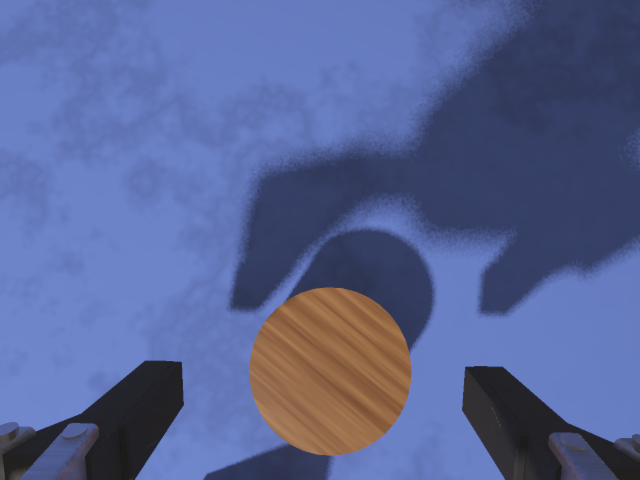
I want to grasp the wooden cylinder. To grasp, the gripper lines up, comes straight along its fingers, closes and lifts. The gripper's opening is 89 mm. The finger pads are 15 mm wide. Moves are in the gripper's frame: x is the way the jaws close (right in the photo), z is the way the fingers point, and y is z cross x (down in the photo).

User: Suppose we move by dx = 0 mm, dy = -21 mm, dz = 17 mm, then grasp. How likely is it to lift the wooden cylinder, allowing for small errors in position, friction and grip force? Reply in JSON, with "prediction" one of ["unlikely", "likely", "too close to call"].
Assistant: {"prediction": "too close to call"}

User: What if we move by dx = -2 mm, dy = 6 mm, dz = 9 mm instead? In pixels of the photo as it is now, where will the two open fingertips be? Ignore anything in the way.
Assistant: [189, 384] and [446, 389]

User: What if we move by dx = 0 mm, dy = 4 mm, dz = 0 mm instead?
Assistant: [184, 395] and [462, 400]
